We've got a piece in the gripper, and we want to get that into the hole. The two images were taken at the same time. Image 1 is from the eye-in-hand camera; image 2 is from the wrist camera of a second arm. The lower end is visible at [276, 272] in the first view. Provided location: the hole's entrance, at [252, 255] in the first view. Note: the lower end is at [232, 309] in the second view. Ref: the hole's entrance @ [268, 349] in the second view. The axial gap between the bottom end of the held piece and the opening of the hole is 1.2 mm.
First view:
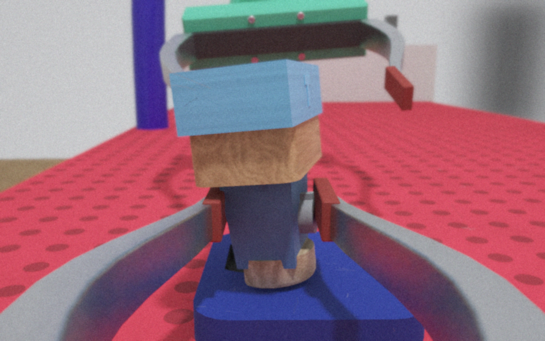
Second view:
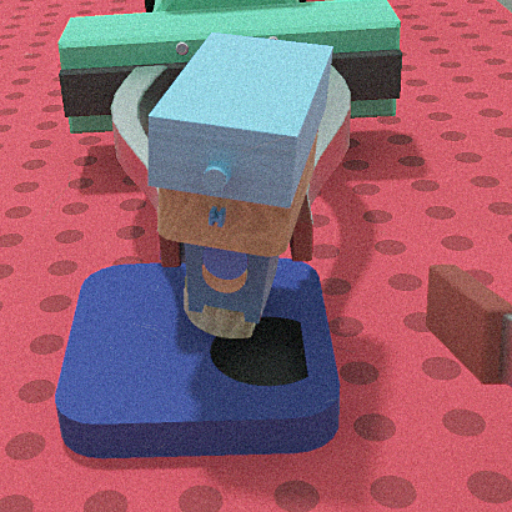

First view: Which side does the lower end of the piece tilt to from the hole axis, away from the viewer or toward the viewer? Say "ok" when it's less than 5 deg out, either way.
ok

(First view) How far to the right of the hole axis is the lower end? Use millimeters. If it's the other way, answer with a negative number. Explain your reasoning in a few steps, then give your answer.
Lower end at [276, 272], hole at [252, 255]
Gap along the axis ≈ 1.2 mm
Pushed straight in, it lands at [276, 275]
Its miss has a component of 24.1 px to the right
Scale that way ≈ 2.72 px/mm
Offset = 24.1 / 2.72 = 8.9 mm
Answer: 8.9

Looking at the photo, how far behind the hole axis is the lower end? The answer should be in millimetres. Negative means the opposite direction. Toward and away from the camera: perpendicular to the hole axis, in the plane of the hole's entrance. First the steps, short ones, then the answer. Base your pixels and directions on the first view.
The first view: lower end at [276, 272], hole at [252, 255]
The second view: lower end at [232, 309], hole at [268, 349]
Let g be the gap along the axis, d the offset away from the first view's camera, and s the offset to the right in the first view
s ≈ 8.9 mm
In the first view it looks -5.8 mm out along the axis: 0.93 g + 0.38 d - 0.01 s = -5.8
In the second view it looks 11.4 mm out along the axis: 0.81 g - 0.59 d - 0.03 s = 11.4
Solving: g = 1.2 mm, d = -18.1 mm
Answer: -18.1

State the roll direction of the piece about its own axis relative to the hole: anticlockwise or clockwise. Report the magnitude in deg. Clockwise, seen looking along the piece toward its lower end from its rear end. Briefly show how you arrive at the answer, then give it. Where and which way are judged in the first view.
Across its lower end, its midline runs from [248, 272] to [305, 272]
Matched to the hole, that would run from [247, 275] to [306, 269]
So it's rolled about 14° clockwise
Answer: clockwise, 14 deg

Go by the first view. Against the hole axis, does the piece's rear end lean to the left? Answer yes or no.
yes

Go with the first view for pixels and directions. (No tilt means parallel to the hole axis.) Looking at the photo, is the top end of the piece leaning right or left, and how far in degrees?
Left, 6°
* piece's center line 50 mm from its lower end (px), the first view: [261, 129]
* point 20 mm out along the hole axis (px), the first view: [251, 206]
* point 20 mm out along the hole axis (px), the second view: [266, 286]
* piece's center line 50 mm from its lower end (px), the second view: [243, 151]
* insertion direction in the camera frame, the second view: [0.08, 0.86, 0.50]
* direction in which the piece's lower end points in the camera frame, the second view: [-0.02, 0.84, 0.54]
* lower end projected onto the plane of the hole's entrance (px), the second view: [232, 313]
